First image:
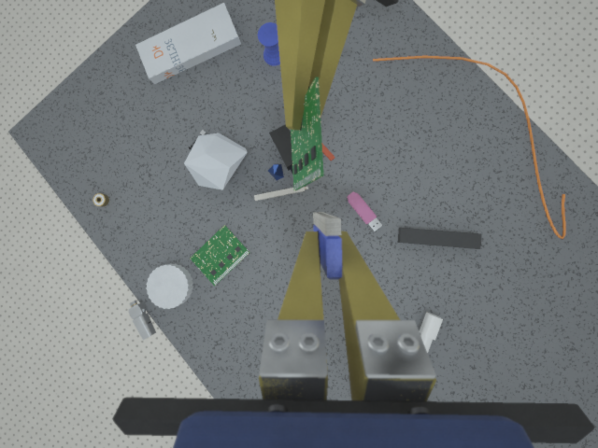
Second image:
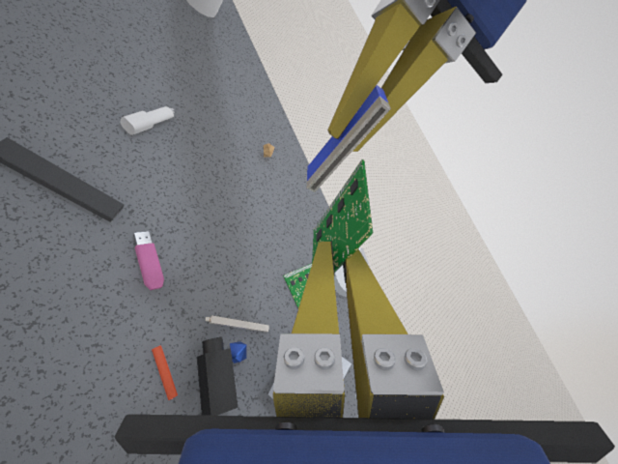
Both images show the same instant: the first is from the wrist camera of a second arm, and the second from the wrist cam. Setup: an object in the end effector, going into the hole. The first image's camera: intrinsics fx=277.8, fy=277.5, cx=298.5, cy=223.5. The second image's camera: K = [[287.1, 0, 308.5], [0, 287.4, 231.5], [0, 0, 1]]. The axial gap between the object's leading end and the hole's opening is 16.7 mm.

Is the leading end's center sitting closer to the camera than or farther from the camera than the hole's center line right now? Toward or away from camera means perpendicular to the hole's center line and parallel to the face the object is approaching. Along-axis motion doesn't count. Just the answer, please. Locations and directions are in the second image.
Farther
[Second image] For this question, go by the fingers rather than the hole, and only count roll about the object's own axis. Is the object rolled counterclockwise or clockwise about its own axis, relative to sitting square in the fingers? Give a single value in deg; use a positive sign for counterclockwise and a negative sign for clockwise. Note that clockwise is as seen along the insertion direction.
-24
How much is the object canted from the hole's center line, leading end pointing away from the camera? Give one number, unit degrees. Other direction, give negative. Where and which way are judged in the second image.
-3
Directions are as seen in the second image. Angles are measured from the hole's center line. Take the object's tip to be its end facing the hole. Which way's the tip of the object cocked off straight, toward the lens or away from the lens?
Toward
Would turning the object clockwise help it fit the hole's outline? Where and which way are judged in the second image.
Yes.
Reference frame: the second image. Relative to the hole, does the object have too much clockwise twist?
No.
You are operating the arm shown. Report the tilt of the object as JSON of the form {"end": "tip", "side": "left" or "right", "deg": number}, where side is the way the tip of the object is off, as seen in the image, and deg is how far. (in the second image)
{"end": "tip", "side": "right", "deg": 2}
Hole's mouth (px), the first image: (323, 214)
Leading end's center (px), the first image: (306, 185)
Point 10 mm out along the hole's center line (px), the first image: (323, 195)
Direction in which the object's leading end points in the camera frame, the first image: [0.06, 1.00, 0.01]
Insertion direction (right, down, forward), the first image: [0.04, 1.00, 0.08]
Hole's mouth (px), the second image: (343, 153)
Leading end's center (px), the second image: (335, 199)
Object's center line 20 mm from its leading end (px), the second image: (336, 225)
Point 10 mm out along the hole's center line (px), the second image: (345, 163)
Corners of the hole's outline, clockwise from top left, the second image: (381, 106), (386, 110), (314, 190), (310, 188)
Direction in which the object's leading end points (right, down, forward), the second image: [0.05, -0.78, 0.63]
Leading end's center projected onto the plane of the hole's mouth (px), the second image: (334, 181)
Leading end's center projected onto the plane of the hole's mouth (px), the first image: (307, 213)
